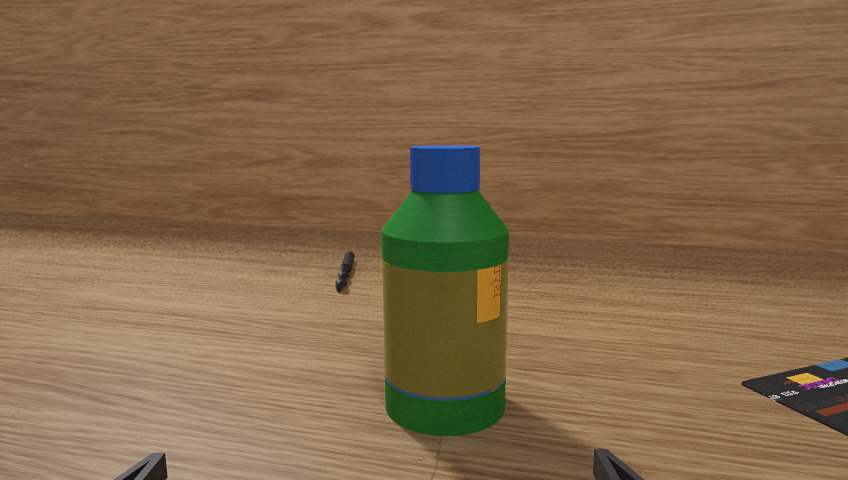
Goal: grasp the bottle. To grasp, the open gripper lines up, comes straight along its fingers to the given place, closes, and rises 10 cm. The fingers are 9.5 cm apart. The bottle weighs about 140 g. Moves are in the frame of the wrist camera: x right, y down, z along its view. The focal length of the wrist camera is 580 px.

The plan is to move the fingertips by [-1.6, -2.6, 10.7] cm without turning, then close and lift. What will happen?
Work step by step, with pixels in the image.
Open fingertips: [243, 298] and [477, 296]
Their height above the table: 5.1 cm
Way in: a finger hits the bottle at [481, 300].
Answer: A finger hits the bottle on the way in.

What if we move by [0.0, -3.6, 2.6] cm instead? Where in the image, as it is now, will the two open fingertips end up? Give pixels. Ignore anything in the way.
[209, 291] and [564, 288]

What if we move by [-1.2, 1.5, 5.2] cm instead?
[200, 449] and [505, 446]

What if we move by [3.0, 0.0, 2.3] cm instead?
[318, 430] and [680, 427]

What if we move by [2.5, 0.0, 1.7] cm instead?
[297, 438] and [673, 434]
